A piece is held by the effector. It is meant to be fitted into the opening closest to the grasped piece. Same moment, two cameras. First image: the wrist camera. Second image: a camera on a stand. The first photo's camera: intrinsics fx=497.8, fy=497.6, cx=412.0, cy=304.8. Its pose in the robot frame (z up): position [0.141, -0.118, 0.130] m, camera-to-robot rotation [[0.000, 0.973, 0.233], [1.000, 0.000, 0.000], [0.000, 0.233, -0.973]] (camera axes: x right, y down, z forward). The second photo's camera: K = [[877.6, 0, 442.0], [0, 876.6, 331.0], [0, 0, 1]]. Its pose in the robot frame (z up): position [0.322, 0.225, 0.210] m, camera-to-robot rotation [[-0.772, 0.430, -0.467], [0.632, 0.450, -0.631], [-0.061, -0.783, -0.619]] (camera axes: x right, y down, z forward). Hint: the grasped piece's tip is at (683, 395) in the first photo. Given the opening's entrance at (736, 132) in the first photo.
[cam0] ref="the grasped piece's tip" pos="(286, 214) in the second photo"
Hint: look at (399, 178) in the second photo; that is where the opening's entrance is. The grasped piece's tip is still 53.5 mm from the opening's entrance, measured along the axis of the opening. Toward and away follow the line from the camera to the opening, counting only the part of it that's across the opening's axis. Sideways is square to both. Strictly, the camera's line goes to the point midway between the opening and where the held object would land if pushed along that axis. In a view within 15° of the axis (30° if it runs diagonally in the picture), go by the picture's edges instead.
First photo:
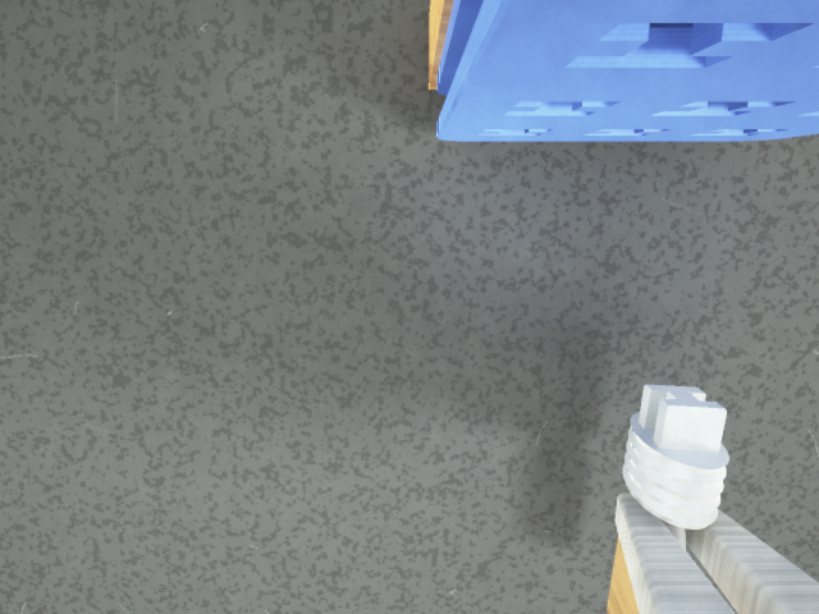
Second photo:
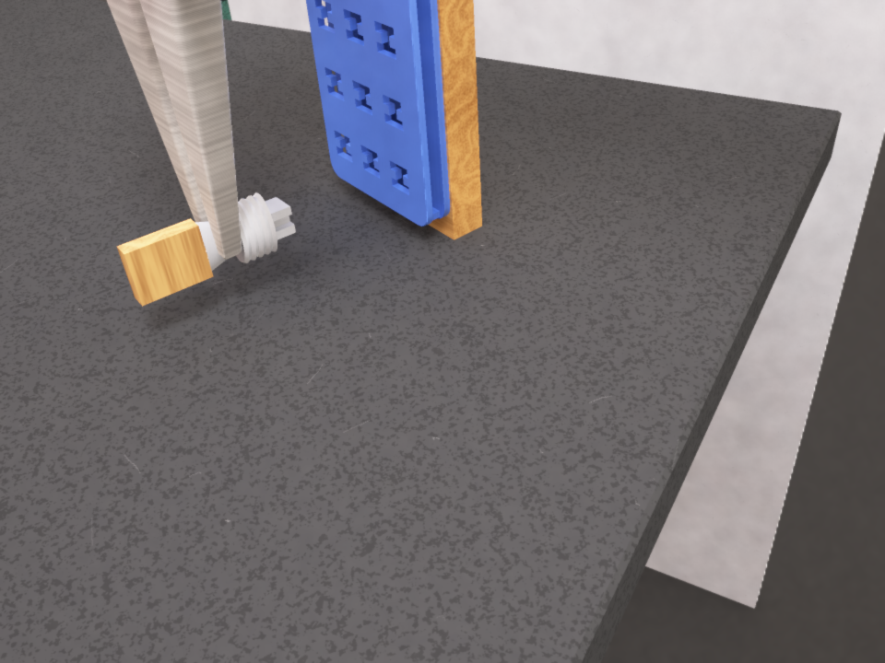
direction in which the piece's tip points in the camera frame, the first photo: [0.04, -0.97, -0.23]
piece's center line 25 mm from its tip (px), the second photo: (230, 236)
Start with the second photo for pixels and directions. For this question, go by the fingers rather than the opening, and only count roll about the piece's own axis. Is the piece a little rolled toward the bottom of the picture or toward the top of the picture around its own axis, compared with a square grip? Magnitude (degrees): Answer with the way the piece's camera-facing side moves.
up, 3°
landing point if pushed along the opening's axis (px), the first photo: (719, 131)
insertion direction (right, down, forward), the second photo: [0.77, -0.43, 0.47]
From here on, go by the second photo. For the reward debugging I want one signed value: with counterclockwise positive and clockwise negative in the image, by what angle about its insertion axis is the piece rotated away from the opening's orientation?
3°
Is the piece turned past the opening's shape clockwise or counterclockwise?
counterclockwise
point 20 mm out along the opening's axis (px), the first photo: (721, 236)
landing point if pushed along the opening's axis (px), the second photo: (392, 169)
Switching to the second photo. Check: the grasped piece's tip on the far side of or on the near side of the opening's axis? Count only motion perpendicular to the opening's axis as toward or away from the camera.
far side
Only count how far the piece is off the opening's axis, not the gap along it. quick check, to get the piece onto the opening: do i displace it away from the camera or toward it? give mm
toward the camera, 2.7 mm
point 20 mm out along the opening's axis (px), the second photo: (361, 194)
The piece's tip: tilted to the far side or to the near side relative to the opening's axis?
near side
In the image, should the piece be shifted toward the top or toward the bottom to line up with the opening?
Toward the bottom
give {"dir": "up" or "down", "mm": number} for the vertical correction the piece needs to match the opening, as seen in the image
{"dir": "down", "mm": 4.7}
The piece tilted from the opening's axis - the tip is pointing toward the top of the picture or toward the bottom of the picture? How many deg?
down, 1°
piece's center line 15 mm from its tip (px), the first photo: (672, 459)
